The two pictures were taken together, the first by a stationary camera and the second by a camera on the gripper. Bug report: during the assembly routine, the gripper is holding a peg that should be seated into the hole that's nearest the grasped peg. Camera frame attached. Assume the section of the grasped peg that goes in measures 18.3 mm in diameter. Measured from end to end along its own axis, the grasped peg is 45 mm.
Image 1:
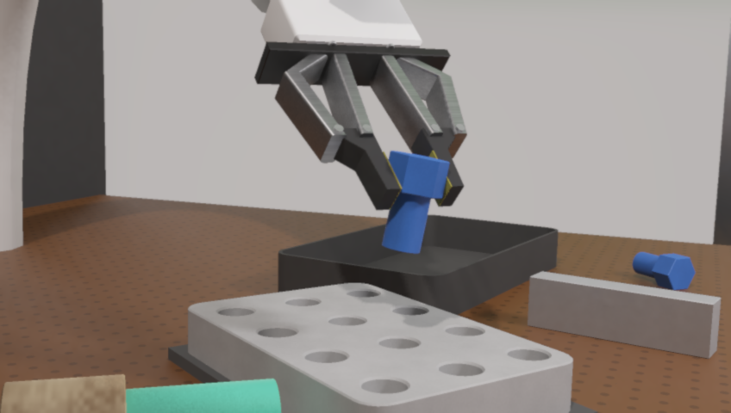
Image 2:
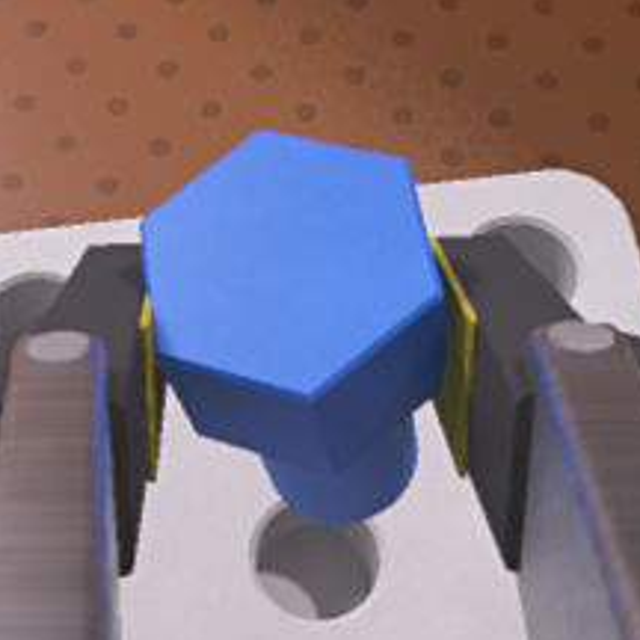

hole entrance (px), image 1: (398,342)
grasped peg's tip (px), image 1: (400,248)
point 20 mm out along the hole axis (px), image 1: (400,301)
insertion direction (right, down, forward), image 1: [-0.02, 0.99, 0.14]
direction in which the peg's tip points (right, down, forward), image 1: [-0.20, 0.98, 0.10]
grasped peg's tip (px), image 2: (341,451)
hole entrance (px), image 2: (317,556)
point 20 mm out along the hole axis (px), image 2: (324,517)
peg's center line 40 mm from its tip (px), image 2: (291,282)
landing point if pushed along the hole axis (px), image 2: (321,556)
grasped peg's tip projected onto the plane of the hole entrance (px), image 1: (398,342)
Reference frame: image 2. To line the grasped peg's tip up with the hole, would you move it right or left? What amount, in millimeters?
left, 1 mm
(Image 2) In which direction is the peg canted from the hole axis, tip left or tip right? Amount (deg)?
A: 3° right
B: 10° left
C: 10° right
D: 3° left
C
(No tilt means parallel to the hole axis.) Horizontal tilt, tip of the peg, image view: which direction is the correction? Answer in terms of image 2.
Left
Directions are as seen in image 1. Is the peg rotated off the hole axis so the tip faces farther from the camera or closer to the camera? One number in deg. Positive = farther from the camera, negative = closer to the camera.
-3
